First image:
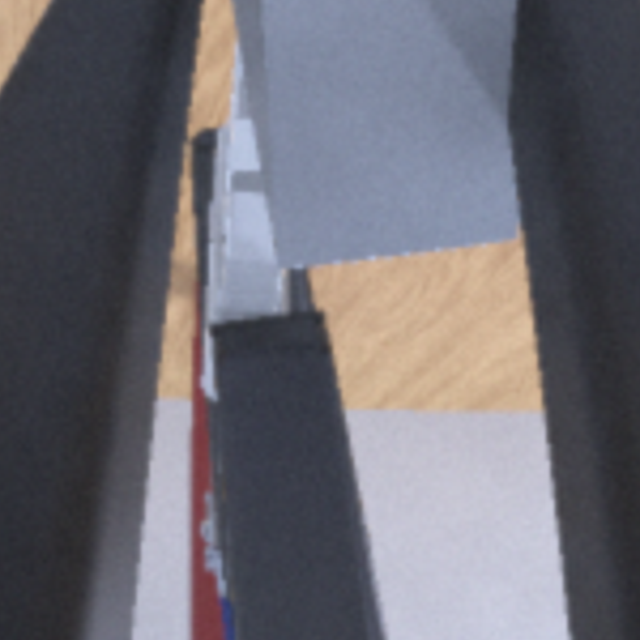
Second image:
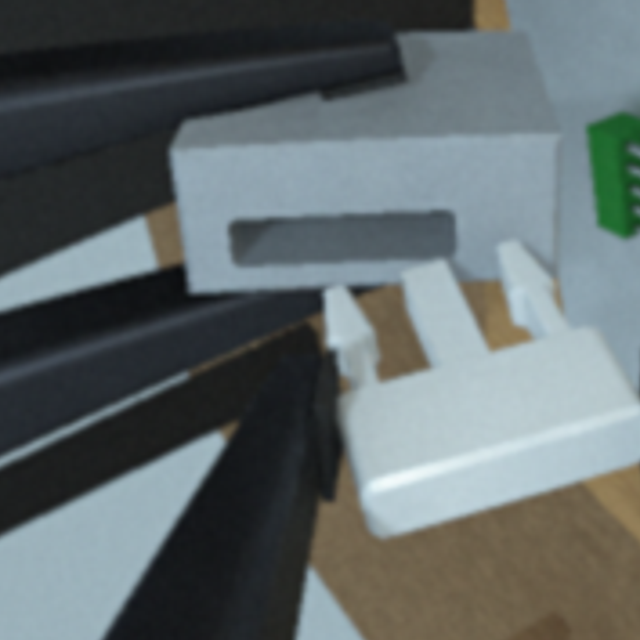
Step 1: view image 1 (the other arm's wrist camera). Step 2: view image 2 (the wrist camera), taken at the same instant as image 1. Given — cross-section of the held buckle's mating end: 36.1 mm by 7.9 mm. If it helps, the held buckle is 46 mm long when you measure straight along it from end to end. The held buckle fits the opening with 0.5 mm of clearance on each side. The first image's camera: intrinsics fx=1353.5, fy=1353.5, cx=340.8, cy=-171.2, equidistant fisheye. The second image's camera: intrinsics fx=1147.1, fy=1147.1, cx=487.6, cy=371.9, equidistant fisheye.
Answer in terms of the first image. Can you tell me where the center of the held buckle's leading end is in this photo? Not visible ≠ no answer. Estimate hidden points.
(264, 98)
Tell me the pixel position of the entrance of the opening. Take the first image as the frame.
(329, 125)
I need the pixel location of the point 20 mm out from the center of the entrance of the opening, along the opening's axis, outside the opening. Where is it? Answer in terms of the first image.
(333, 248)
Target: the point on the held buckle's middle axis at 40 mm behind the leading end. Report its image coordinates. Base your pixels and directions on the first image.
(244, 274)
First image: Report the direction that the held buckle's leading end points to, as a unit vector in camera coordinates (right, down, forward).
[0.12, -0.81, -0.57]
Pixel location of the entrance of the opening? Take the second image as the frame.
(342, 238)
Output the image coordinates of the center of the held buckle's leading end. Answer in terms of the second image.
(425, 283)
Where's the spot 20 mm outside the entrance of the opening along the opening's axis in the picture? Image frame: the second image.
(336, 299)
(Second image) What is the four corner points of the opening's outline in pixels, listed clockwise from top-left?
(226, 219), (456, 209), (456, 258), (232, 268)
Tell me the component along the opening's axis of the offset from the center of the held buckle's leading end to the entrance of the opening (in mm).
4.0 mm
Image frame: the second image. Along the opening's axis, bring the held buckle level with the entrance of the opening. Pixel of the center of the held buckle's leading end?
(424, 272)
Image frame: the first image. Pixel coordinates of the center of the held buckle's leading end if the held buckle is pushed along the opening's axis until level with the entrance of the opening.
(263, 72)
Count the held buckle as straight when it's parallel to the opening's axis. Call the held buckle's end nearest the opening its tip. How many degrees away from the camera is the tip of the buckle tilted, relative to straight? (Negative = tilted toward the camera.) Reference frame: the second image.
-5.2°
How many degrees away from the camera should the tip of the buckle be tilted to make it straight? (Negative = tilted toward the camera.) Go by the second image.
5.2°
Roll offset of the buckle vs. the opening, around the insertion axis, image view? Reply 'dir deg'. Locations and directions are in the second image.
ccw 6.9
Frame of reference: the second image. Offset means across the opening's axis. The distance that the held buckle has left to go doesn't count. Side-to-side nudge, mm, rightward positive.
-13.6 mm
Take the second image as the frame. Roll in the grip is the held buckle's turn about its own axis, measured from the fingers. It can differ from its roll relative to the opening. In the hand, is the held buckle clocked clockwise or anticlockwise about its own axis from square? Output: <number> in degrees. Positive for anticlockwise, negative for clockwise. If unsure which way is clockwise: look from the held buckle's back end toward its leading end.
5.8
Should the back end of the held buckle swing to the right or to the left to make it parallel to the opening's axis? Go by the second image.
Left
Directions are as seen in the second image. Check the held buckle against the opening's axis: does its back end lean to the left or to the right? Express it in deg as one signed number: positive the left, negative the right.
-13.4
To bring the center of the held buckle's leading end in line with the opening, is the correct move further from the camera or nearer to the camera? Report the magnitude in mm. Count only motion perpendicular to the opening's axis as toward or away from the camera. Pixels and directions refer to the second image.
Nearer, 5.8 mm
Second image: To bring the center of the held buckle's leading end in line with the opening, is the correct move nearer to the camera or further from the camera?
Nearer
